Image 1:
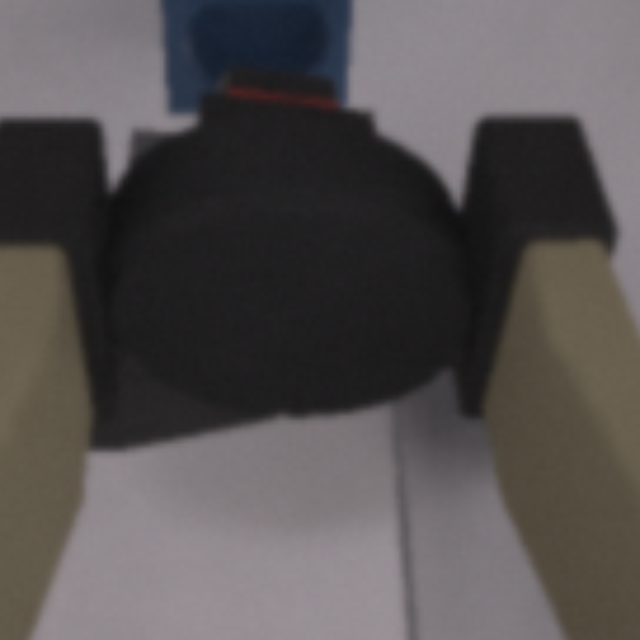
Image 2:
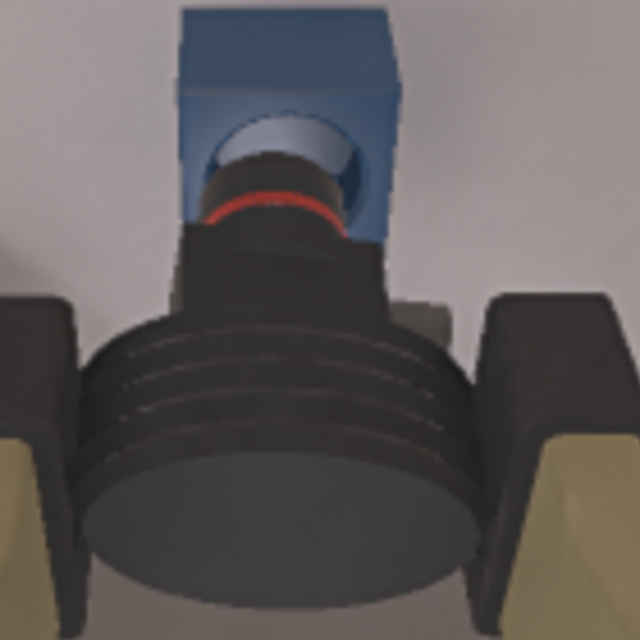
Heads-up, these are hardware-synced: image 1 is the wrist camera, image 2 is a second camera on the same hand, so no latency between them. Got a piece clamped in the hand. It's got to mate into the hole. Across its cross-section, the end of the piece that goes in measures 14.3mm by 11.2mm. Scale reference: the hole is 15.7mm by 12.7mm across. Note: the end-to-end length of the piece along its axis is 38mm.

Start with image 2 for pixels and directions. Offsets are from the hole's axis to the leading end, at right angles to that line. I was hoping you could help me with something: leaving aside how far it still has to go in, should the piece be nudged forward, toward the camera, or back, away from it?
back
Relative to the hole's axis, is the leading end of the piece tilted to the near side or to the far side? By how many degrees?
8° to the near side
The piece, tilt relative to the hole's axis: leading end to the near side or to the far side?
near side
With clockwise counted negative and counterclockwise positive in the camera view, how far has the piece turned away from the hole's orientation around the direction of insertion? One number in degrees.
-9°
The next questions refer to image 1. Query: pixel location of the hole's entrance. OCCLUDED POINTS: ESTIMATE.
(257, 43)
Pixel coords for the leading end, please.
(276, 100)
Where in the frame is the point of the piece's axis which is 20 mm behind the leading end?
(283, 201)
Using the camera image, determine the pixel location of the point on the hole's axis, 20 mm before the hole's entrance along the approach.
(263, 155)
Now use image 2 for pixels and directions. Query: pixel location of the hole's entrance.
(286, 185)
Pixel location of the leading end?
(270, 203)
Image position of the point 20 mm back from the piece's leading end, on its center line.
(275, 361)
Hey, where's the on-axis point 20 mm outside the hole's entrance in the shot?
(293, 309)
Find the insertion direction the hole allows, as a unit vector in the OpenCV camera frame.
[0.00, -0.69, 0.73]
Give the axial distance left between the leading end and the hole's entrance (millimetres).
7.3
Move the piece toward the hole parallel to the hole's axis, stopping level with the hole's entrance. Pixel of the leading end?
(268, 162)
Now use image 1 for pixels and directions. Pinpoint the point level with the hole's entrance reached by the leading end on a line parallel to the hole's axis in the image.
(273, 62)
